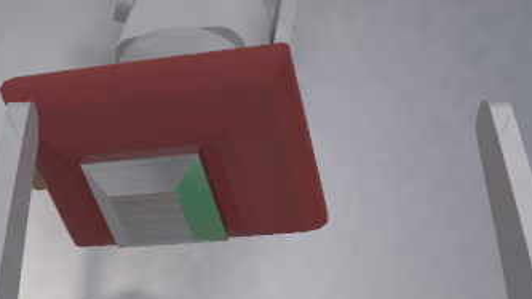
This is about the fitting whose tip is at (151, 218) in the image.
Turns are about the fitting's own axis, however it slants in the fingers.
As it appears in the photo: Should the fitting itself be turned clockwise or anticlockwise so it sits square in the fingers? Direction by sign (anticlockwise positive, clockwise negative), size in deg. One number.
-28
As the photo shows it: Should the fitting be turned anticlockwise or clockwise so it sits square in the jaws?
Clockwise
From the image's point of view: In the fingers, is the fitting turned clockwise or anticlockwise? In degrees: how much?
28° anticlockwise
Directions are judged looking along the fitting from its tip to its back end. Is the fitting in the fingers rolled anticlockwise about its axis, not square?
Yes
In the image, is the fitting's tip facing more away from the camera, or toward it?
Toward
